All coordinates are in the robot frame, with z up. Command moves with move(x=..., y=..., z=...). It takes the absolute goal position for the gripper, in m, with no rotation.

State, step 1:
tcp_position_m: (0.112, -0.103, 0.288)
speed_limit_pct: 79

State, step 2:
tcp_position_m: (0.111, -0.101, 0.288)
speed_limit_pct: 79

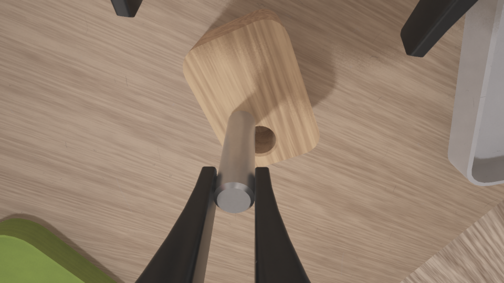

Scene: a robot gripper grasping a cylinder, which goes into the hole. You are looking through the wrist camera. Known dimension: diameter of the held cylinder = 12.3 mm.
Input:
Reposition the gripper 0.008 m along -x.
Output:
move(x=0.103, y=-0.101, z=0.288)
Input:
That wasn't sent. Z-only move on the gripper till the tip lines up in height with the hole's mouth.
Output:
move(x=0.111, y=-0.101, z=0.287)
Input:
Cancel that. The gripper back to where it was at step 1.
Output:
move(x=0.112, y=-0.103, z=0.288)
